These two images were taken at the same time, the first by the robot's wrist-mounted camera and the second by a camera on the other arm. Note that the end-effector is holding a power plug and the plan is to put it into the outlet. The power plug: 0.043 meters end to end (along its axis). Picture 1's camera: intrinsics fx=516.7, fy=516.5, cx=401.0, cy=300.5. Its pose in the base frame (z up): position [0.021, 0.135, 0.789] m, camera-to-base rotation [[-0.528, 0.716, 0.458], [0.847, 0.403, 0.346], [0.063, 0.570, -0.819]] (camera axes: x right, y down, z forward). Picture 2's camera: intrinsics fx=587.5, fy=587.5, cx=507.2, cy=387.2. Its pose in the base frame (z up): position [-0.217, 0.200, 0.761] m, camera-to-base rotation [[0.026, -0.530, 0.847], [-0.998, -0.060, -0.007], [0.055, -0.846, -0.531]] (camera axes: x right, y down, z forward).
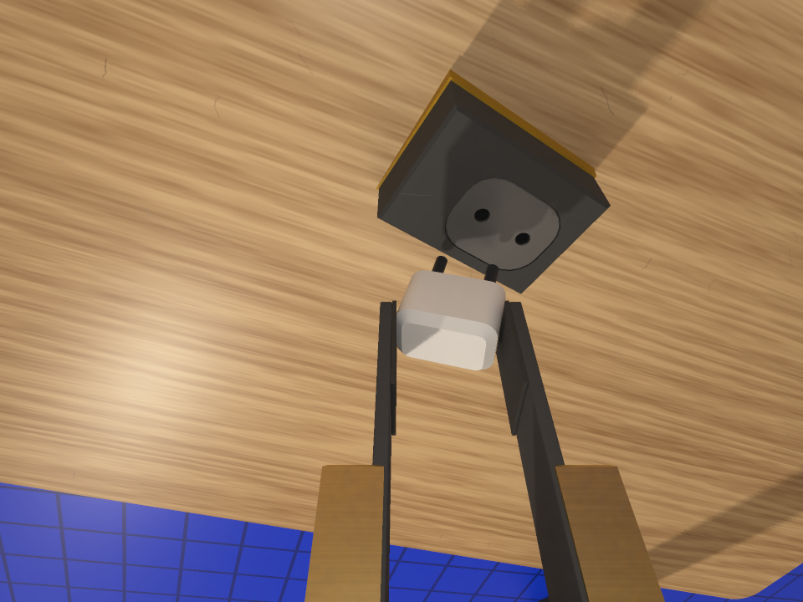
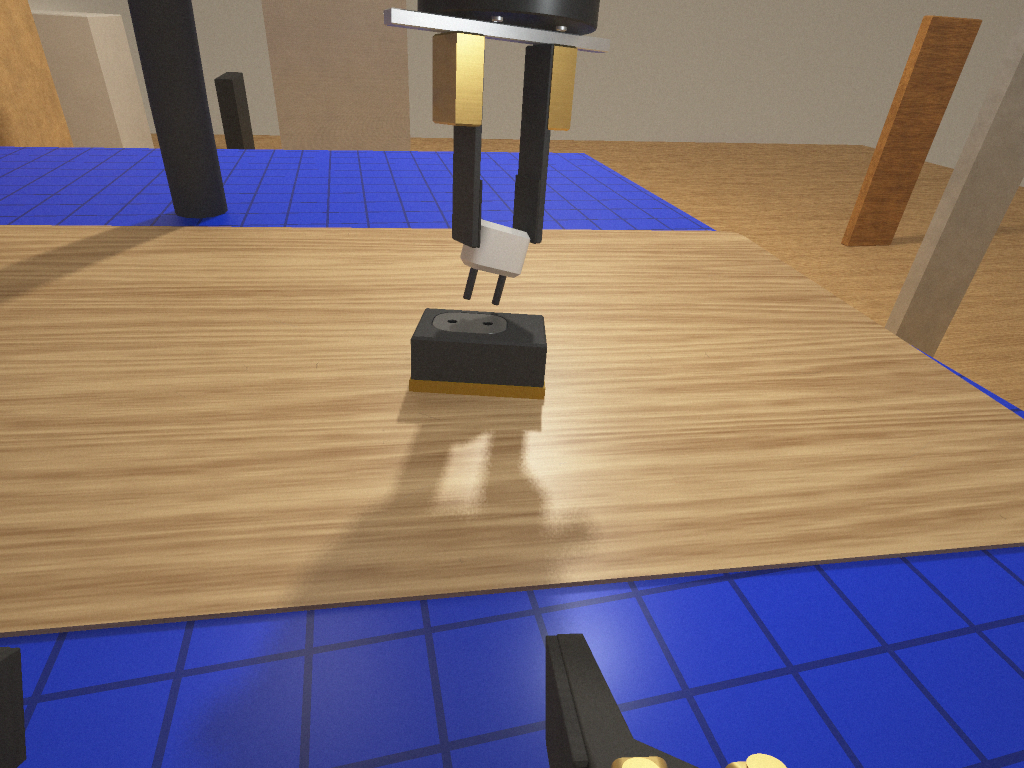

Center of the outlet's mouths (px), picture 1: x=502, y=227
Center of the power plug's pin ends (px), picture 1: x=467, y=263
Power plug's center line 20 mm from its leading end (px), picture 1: x=456, y=299
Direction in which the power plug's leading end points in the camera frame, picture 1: [0.27, -0.65, 0.71]
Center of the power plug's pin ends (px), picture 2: x=480, y=301
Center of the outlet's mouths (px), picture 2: x=470, y=322
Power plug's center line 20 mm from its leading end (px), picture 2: x=490, y=266
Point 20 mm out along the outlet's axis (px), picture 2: x=471, y=286
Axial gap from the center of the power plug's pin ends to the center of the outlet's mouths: 6.7 mm
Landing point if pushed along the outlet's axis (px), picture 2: x=480, y=313
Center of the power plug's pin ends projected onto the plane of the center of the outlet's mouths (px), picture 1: x=465, y=253
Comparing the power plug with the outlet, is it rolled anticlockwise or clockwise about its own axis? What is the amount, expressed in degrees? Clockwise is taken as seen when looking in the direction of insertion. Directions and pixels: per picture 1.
32 degrees anticlockwise
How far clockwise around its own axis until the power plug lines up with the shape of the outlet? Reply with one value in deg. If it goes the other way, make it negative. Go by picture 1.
32
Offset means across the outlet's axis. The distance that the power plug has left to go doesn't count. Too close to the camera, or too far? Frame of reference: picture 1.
Too far.
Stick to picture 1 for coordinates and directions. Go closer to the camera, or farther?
Closer.
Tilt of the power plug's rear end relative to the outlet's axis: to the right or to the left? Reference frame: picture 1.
Left
